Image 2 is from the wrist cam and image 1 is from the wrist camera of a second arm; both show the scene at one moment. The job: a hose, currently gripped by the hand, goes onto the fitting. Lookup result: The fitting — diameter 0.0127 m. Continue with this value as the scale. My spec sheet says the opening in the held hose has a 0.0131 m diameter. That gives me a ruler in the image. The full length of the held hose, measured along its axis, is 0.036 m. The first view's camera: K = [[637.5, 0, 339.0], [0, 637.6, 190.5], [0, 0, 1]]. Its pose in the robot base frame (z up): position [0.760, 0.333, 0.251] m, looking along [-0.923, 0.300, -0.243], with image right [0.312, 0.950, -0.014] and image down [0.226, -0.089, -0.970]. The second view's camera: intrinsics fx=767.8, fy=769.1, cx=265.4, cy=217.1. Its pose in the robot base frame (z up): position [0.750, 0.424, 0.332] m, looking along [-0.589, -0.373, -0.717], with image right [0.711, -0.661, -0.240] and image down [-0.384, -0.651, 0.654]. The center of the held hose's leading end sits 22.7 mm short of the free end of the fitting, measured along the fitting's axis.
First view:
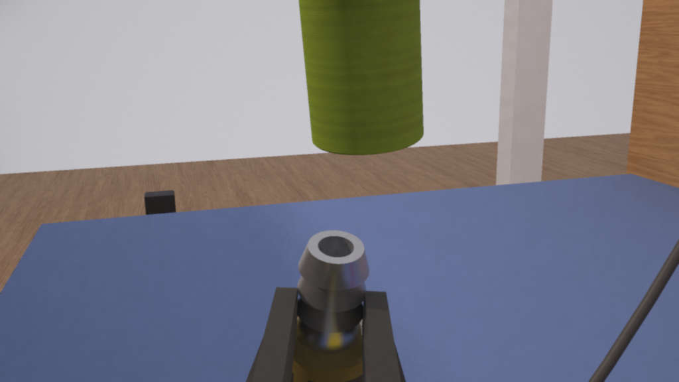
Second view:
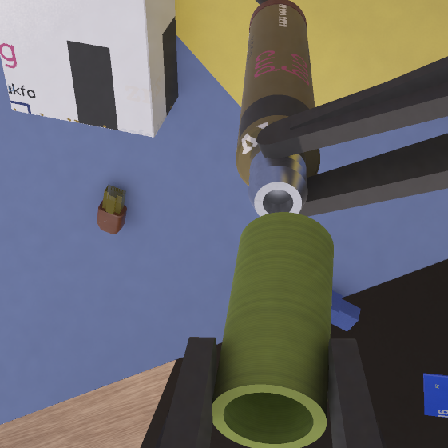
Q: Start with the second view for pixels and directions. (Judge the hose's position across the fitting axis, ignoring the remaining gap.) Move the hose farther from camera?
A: Yes
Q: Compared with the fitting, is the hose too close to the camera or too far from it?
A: Too close
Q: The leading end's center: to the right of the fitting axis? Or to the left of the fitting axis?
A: right
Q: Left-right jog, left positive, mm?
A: 1.6 mm
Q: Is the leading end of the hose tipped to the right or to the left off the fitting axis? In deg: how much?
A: 5° right
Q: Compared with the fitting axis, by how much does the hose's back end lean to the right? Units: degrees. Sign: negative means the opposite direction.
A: -5
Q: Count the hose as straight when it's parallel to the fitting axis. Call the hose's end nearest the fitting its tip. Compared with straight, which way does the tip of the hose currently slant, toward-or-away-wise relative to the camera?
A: Toward the camera
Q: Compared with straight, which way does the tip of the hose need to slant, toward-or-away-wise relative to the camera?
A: Away from the camera
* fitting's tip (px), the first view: x=336, y=246
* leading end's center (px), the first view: x=367, y=137
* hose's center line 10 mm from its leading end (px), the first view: x=363, y=72
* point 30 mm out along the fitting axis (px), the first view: x=351, y=83
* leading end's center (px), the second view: x=286, y=246
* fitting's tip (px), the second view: x=277, y=203
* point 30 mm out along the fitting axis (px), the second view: x=277, y=288
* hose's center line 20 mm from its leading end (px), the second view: x=277, y=333
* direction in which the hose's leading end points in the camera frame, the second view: [0.09, -0.67, 0.73]
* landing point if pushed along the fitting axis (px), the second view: x=285, y=185
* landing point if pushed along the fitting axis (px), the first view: x=353, y=258
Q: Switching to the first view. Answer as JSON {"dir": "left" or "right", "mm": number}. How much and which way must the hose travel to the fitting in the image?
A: {"dir": "left", "mm": 3.3}
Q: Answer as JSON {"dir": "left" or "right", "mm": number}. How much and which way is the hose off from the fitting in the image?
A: {"dir": "right", "mm": 3.3}
